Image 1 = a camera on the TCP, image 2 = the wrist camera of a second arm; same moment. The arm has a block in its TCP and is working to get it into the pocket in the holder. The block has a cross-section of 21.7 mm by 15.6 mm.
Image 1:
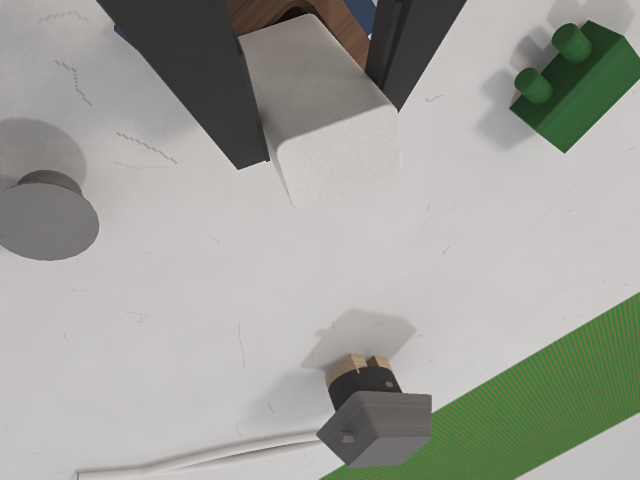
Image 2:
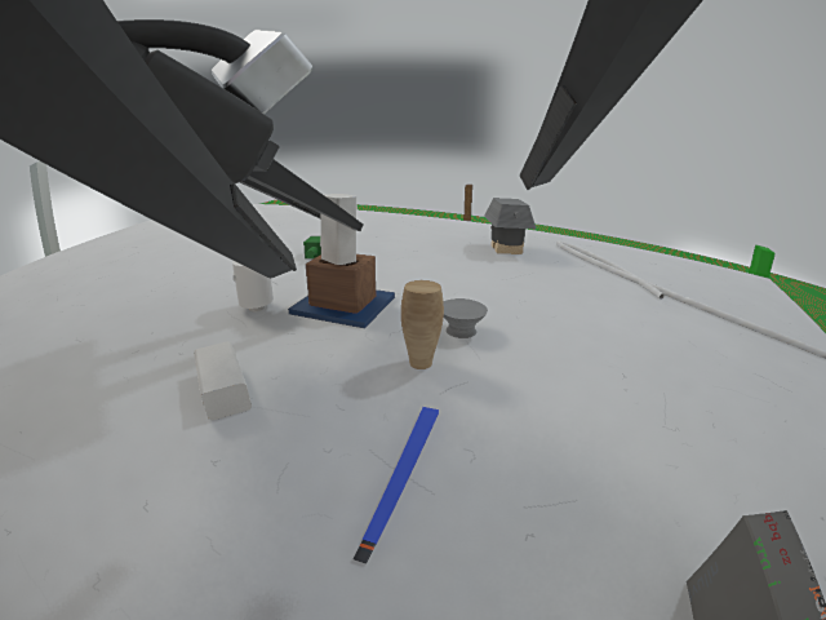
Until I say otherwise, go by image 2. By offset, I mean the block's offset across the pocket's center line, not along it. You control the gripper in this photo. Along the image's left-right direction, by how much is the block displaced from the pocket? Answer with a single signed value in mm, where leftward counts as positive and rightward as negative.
+1.3 mm
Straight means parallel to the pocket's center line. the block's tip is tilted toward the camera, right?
yes
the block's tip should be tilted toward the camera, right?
no
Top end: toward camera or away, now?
away
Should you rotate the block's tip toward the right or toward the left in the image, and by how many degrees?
Toward the right, 2°
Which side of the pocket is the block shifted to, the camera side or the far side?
The camera side, 2.4 mm.
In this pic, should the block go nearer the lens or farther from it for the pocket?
Farther
